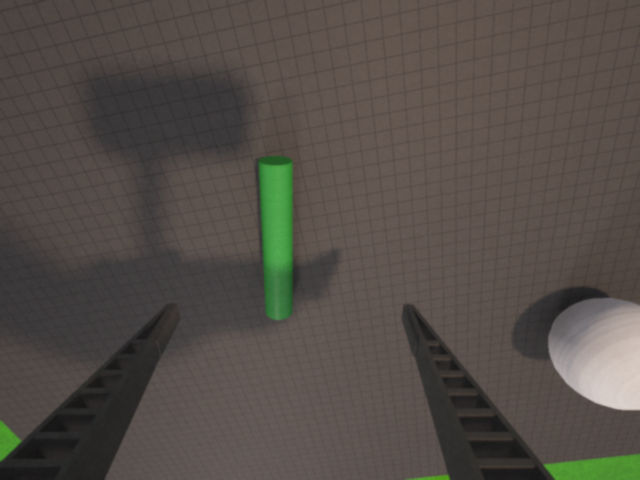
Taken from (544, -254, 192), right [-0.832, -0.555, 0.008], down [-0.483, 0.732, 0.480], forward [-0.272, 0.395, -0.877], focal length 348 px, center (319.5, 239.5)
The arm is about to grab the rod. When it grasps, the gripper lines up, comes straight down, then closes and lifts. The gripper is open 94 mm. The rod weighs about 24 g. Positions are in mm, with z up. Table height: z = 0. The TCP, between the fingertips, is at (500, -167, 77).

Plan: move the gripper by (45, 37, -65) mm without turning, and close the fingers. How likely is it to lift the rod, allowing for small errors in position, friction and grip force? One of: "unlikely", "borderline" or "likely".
unlikely

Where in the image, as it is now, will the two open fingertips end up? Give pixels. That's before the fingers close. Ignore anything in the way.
(121, 245) and (280, 246)

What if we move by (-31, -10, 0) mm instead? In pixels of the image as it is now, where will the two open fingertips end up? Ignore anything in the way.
(256, 325) and (472, 326)

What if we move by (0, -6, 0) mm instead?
(185, 301) and (411, 302)
